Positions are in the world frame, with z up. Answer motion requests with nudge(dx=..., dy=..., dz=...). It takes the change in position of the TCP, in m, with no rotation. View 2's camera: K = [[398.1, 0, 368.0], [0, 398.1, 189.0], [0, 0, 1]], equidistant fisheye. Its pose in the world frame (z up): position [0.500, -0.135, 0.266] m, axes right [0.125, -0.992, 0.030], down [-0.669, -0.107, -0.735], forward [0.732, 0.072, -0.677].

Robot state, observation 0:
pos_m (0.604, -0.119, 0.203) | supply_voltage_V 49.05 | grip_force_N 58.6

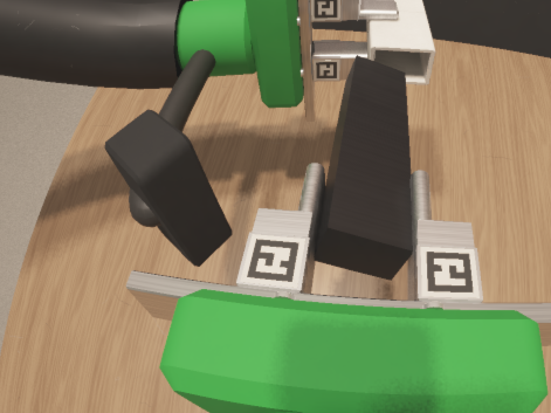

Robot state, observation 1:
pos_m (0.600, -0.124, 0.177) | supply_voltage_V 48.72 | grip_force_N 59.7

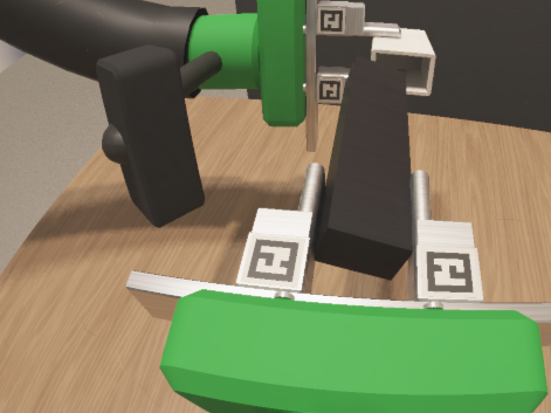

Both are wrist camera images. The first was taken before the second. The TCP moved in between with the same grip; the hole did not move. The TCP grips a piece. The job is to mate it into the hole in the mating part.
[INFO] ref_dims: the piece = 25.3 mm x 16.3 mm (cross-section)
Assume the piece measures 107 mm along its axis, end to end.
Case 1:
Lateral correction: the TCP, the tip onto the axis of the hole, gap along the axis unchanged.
nudge(dx=0.001, dy=-0.014, dz=0.000)

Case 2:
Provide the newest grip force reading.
59.7 N

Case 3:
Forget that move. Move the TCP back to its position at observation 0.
nudge(dx=0.004, dy=0.005, dz=0.026)
